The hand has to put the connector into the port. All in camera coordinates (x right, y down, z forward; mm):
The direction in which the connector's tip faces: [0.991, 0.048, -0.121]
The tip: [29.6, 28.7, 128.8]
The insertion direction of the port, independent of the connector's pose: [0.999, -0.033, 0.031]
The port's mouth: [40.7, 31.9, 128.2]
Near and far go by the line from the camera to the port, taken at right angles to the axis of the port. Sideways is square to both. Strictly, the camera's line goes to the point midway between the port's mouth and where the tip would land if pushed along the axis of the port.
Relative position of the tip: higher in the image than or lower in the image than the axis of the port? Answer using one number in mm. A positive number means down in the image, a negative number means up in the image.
-3.6
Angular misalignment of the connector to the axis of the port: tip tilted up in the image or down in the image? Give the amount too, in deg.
Down, 6.6 deg
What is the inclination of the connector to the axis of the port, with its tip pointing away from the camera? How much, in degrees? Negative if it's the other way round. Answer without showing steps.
-7.4
